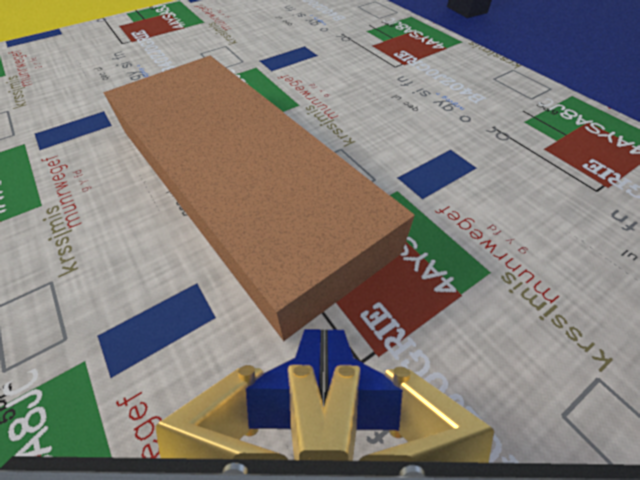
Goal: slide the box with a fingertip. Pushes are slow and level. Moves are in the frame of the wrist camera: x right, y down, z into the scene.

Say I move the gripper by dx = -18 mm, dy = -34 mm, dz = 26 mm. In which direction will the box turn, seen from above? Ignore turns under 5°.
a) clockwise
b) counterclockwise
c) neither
c

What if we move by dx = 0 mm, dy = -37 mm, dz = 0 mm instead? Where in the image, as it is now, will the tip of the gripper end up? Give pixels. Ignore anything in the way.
(324, 242)

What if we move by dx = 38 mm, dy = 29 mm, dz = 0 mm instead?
(430, 428)
